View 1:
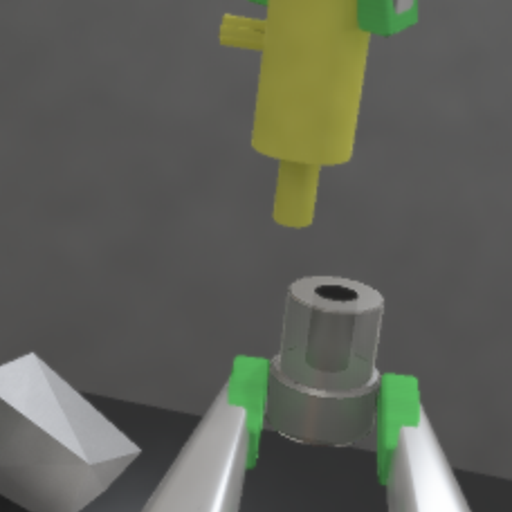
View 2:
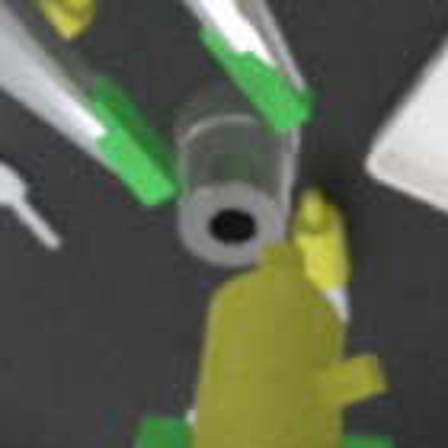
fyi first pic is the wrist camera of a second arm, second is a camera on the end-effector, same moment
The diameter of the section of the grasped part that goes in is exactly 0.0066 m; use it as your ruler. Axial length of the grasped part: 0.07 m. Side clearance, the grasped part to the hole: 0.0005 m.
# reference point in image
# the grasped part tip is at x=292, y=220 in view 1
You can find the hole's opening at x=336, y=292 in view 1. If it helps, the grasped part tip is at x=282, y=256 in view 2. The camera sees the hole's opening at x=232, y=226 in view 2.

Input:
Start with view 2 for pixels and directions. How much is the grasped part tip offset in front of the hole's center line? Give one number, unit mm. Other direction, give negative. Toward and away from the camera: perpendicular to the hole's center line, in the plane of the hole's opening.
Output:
+5.2
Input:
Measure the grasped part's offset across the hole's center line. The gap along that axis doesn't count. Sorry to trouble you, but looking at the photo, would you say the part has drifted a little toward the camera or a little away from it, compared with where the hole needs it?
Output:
toward
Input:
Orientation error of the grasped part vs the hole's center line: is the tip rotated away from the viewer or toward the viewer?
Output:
Away
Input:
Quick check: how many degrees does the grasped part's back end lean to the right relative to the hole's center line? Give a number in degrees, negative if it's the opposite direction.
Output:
-3
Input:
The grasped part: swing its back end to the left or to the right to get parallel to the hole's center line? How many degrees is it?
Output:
3 deg right
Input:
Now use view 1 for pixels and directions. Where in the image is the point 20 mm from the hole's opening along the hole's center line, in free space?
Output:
x=352, y=179
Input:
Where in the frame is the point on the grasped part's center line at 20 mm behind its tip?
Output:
x=308, y=104
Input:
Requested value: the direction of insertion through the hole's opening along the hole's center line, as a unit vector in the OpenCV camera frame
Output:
[-0.13, 0.96, 0.26]
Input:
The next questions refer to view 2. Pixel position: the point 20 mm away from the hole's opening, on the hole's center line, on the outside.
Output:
x=228, y=323
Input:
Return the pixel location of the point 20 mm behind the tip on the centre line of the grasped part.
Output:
x=273, y=357
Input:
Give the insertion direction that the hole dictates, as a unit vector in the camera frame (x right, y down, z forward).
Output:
[0.03, -0.66, 0.75]
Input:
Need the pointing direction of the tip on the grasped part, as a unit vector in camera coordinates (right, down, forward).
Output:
[0.08, -0.62, 0.78]
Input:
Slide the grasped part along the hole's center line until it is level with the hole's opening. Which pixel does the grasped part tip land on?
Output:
x=283, y=202
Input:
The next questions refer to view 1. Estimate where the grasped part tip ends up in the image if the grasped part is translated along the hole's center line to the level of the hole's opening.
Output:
x=284, y=285
